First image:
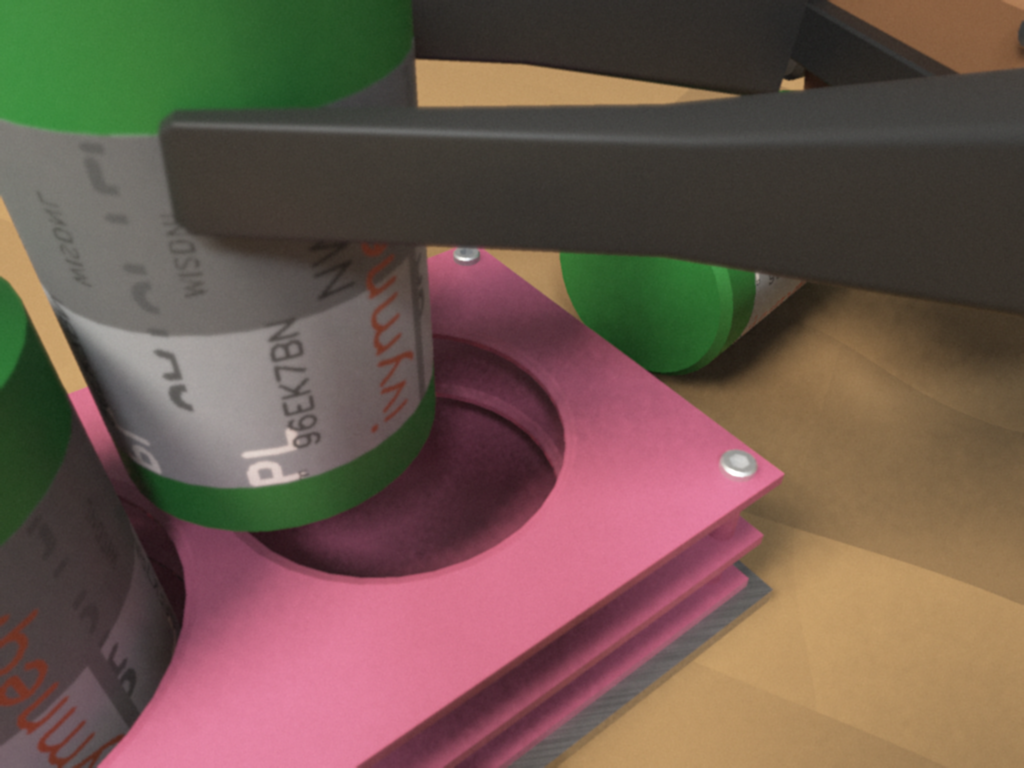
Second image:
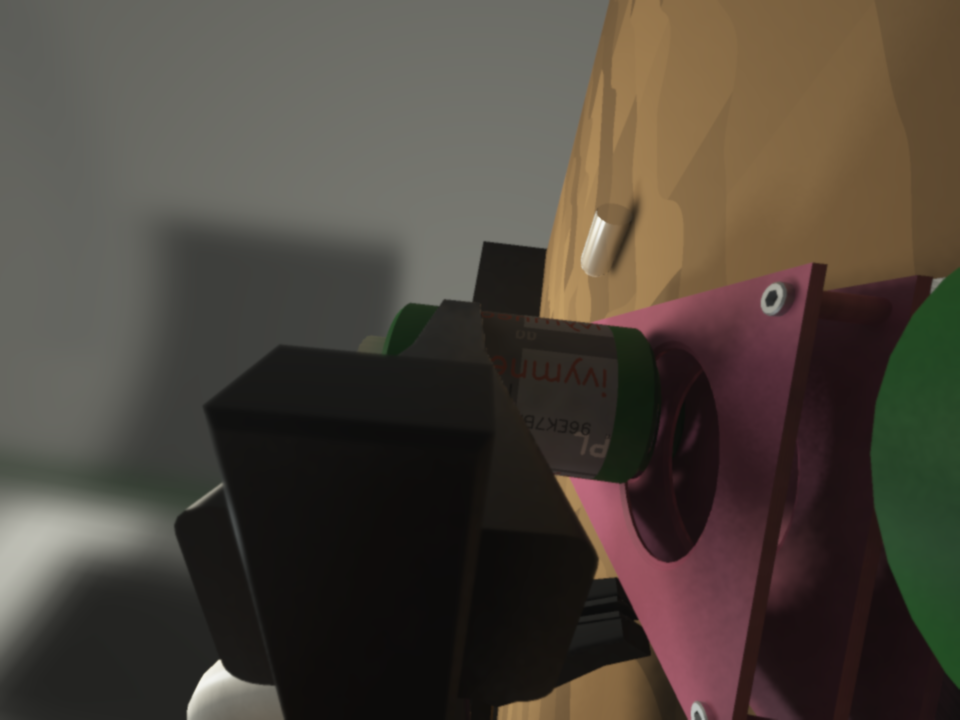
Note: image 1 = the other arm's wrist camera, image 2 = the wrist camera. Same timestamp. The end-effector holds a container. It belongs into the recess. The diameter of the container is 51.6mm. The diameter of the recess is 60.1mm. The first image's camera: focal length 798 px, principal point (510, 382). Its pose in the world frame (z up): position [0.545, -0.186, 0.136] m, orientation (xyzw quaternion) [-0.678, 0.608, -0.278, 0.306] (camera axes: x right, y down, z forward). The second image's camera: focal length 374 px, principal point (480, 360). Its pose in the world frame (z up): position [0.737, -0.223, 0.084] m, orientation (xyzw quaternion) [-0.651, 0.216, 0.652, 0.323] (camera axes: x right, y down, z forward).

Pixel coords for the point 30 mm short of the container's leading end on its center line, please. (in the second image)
(538, 393)

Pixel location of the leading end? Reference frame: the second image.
(627, 404)

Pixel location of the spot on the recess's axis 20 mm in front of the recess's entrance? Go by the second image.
(587, 437)

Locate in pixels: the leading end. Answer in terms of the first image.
(285, 417)

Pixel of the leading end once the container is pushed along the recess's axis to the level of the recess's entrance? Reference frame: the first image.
(290, 435)

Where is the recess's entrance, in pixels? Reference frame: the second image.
(655, 448)

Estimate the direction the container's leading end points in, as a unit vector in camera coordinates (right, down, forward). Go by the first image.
[-0.02, 0.74, 0.67]

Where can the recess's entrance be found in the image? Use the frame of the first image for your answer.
(395, 430)

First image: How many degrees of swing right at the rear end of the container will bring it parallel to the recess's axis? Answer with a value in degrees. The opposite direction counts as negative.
-1

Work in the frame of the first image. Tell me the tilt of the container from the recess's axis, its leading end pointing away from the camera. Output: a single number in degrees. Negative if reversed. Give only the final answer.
1

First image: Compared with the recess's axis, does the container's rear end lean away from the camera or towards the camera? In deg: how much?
Towards, 1 degree

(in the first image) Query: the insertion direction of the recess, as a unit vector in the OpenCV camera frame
[0.00, 0.75, 0.66]

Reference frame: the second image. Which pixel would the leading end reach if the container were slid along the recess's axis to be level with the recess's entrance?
(641, 406)

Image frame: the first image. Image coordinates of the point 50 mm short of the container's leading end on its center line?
(219, 142)

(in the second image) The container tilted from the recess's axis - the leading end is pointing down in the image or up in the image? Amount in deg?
Up, 1 degree

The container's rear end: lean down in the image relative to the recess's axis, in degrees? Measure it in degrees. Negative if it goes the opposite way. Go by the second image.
1
